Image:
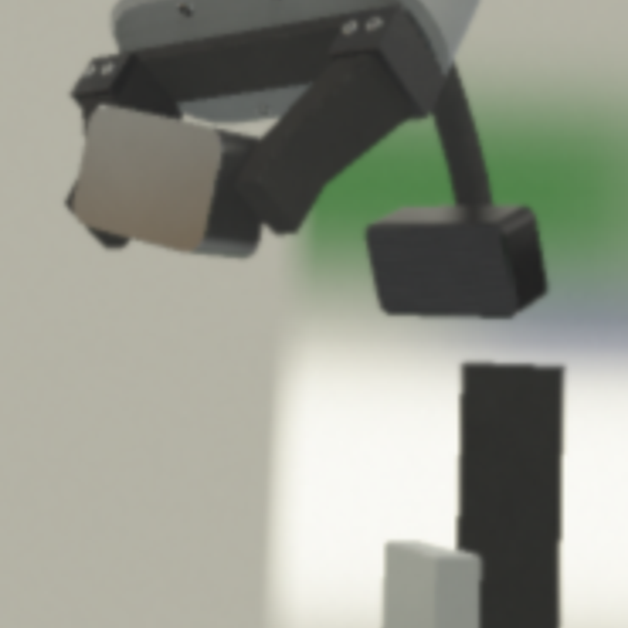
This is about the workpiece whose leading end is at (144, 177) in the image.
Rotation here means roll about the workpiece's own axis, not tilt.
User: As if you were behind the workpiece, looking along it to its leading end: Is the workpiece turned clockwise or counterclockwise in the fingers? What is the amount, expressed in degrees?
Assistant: Counterclockwise, 15 degrees
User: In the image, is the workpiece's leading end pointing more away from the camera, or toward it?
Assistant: Toward
